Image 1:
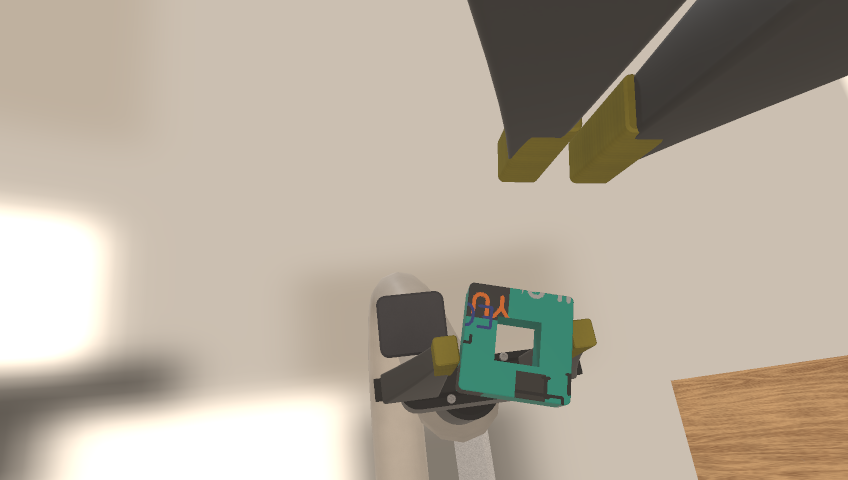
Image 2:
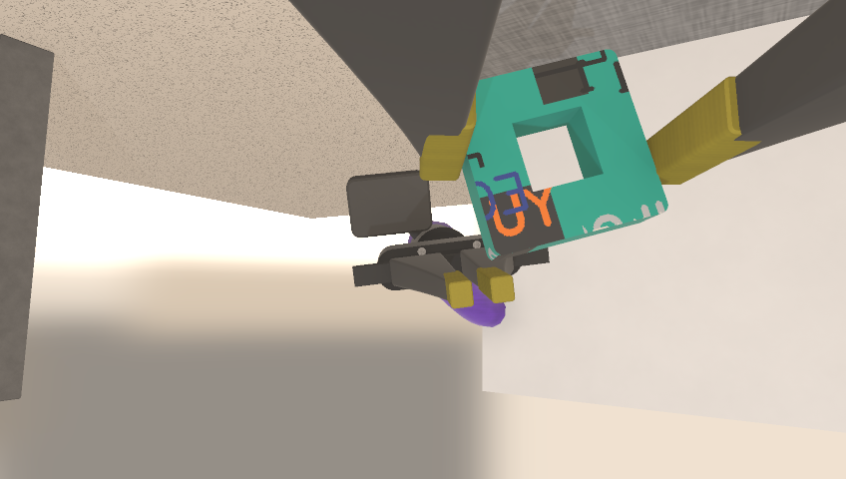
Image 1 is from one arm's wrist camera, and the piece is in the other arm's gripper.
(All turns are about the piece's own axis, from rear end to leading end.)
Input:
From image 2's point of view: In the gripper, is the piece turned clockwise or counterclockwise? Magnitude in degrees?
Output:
counterclockwise, 16 degrees
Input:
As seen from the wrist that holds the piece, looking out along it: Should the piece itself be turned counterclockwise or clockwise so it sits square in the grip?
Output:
clockwise
